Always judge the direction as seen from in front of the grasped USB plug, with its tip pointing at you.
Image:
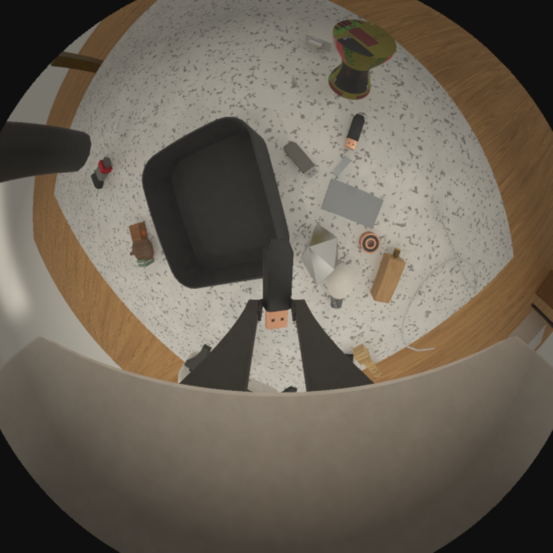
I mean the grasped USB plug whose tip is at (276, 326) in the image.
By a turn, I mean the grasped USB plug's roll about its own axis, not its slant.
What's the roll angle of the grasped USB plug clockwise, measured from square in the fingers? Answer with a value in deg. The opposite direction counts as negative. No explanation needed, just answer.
19
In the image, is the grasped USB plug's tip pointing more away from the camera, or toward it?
Away
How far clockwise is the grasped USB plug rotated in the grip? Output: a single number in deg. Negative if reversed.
19
